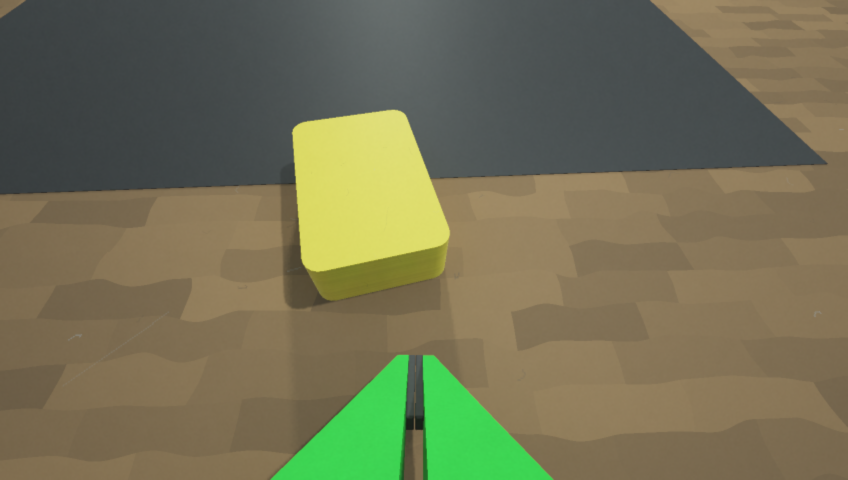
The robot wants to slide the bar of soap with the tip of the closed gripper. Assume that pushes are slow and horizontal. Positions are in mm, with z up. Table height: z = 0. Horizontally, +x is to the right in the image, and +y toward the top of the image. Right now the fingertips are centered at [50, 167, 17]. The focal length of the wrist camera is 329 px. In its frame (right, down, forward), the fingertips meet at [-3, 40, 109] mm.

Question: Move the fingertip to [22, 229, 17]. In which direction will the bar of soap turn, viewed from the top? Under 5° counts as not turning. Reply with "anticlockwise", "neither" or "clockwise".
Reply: clockwise

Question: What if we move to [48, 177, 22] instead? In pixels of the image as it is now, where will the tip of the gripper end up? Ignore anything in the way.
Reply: [409, 326]

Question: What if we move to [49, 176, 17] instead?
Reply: [412, 335]
